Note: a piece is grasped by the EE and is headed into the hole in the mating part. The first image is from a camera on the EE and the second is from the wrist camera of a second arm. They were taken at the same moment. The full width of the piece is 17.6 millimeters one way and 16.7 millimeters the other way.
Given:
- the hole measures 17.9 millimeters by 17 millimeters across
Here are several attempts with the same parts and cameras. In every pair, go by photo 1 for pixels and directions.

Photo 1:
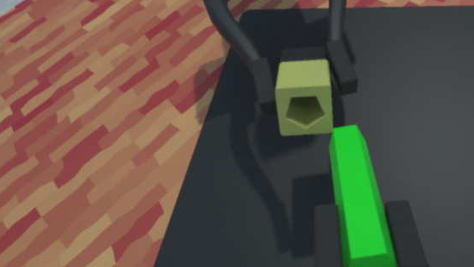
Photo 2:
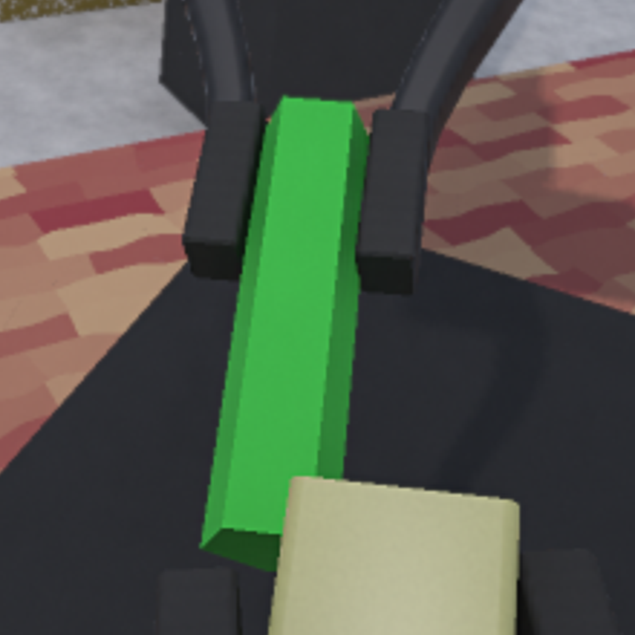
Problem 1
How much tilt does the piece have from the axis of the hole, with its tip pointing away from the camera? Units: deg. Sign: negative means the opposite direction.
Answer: +0.5
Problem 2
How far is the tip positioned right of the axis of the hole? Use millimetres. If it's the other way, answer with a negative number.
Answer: +18.4

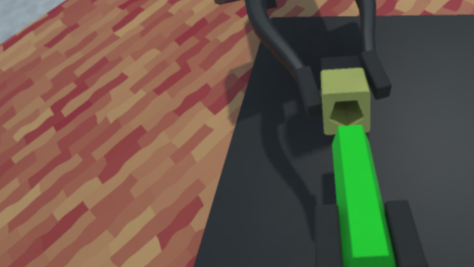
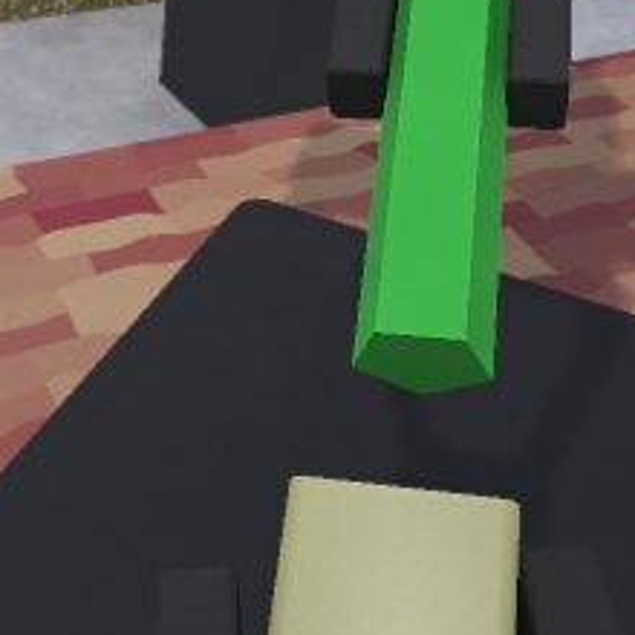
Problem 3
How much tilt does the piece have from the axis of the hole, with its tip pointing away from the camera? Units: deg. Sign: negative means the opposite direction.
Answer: 0.0
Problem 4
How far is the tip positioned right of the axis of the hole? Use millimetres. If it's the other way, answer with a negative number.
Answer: 0.0

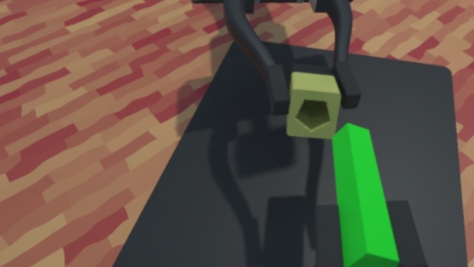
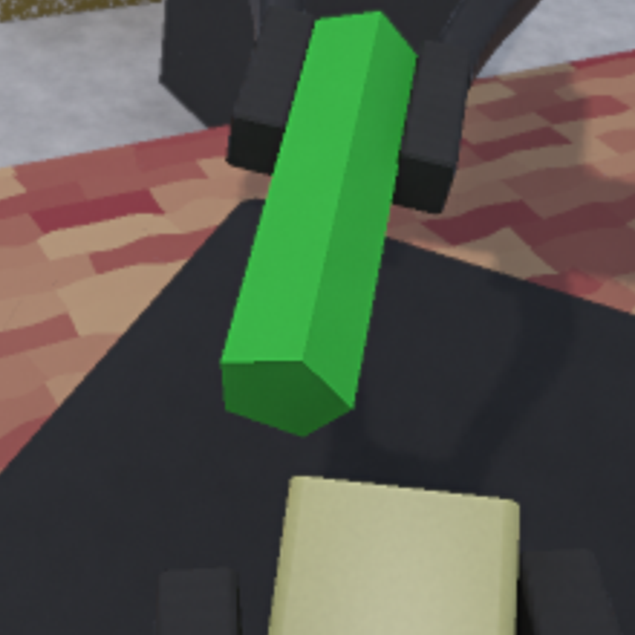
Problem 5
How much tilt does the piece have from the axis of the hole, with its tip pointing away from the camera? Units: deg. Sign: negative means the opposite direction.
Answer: -8.1
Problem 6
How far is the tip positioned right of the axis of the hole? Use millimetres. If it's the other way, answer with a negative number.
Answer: +15.1
